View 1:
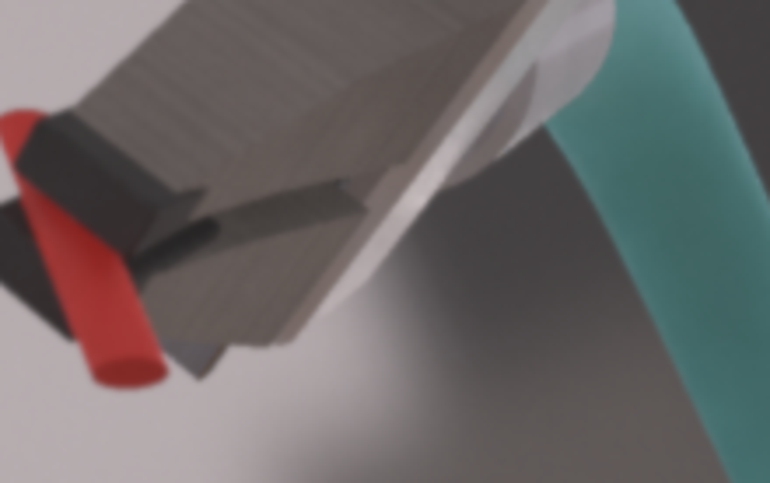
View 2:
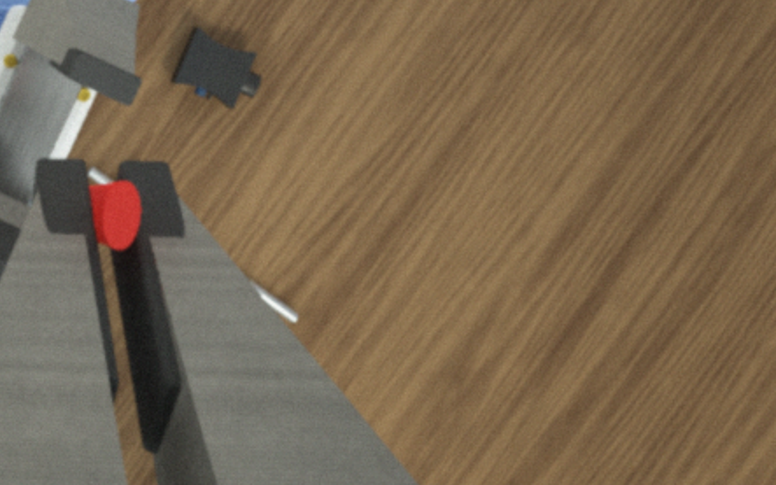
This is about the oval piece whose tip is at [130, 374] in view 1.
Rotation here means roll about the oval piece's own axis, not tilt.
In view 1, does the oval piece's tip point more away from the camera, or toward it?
toward
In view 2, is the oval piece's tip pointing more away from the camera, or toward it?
away
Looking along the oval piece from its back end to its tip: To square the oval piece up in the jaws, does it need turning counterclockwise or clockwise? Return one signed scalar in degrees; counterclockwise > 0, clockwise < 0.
10
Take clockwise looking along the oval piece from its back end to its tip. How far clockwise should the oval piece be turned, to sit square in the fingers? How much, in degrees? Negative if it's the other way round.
-10
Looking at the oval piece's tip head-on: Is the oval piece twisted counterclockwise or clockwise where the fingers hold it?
counterclockwise
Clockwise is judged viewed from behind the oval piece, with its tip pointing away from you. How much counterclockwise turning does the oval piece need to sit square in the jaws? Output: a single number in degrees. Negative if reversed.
10
